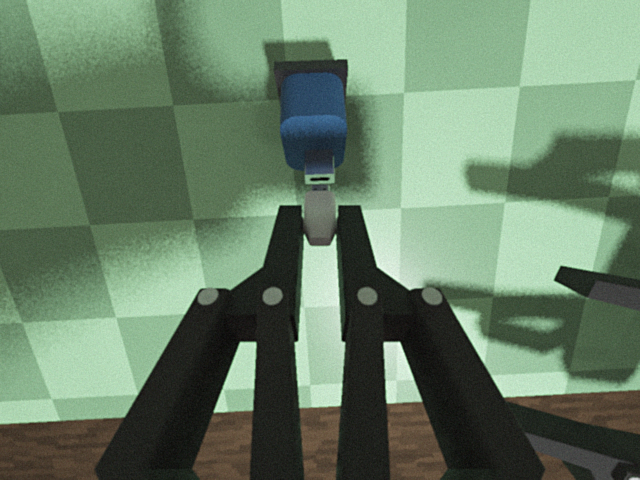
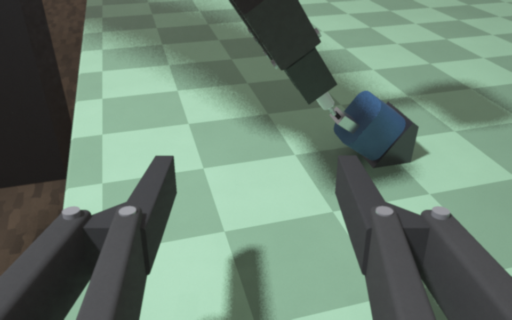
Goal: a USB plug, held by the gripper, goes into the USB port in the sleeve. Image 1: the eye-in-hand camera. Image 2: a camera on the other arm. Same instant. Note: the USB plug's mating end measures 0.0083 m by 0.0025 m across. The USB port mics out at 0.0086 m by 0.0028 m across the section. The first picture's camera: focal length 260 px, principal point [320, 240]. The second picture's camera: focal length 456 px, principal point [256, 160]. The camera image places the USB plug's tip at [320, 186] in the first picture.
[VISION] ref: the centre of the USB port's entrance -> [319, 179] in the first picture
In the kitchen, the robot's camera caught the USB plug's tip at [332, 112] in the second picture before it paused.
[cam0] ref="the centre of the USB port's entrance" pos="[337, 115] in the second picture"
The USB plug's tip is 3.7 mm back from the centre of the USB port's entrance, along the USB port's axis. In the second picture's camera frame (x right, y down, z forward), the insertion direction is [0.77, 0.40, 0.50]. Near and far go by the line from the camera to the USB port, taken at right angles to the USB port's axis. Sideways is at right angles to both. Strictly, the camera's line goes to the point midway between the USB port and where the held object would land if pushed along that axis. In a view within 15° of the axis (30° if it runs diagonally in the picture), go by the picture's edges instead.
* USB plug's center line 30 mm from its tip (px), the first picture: [320, 241]
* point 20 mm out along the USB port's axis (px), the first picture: [321, 222]
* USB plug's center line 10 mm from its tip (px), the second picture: [324, 99]
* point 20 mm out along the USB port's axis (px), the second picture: [312, 99]
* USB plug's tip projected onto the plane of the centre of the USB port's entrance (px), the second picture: [337, 115]
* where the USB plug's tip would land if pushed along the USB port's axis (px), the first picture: [319, 179]
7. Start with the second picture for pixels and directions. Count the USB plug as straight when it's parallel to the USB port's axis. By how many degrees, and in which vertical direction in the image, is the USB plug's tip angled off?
19° down
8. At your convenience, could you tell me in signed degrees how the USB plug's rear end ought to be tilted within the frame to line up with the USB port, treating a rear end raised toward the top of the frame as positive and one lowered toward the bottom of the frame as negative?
-19°
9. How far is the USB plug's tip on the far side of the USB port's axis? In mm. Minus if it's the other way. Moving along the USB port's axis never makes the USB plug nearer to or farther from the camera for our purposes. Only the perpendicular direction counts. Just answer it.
+0.1
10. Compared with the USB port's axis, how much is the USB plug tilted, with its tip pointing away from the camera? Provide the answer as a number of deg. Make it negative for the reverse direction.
+1
